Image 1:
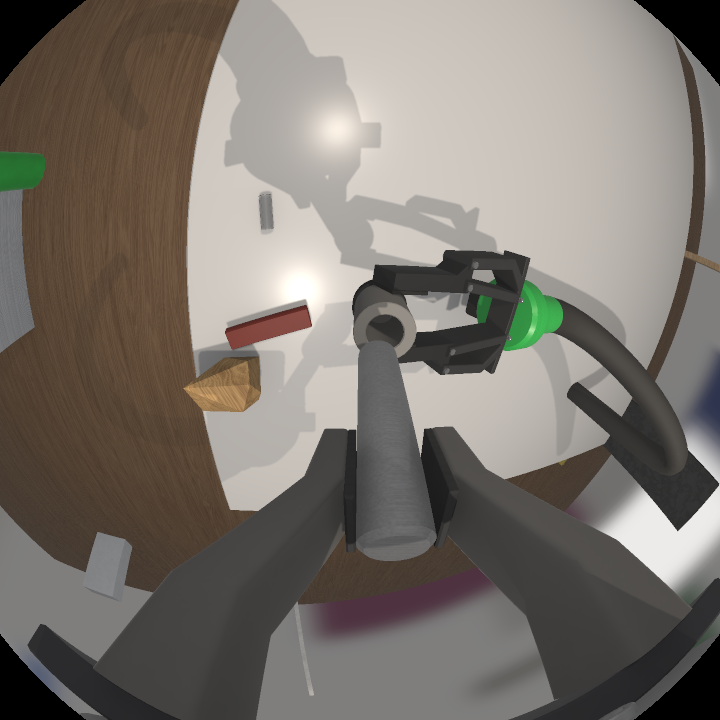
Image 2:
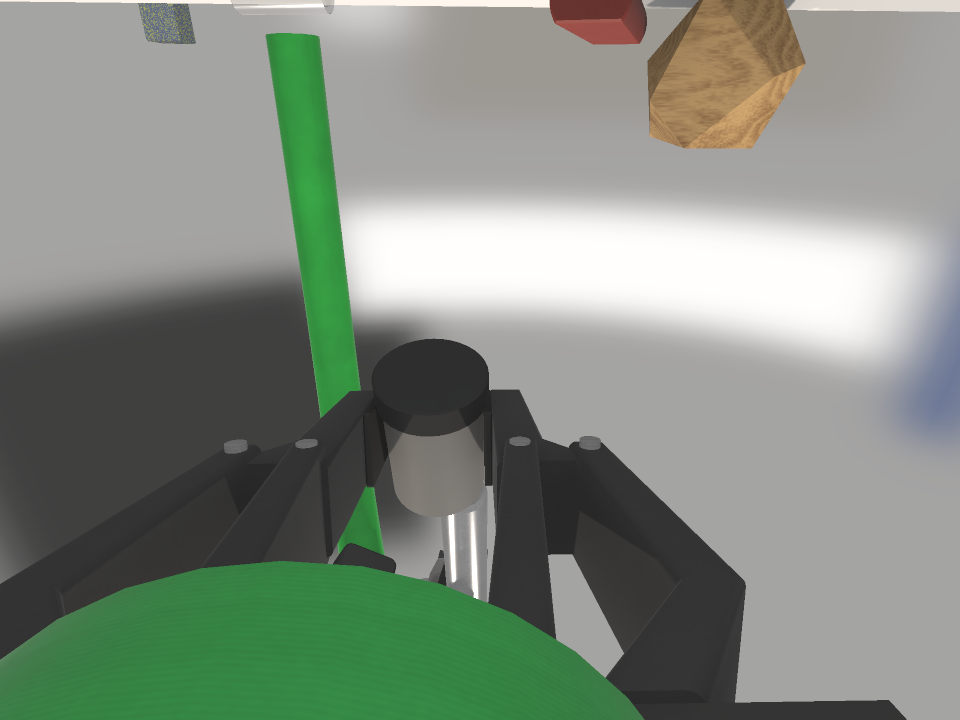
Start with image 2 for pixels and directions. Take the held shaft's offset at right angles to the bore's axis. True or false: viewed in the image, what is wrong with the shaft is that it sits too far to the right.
True

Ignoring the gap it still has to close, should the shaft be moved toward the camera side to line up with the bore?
Yes
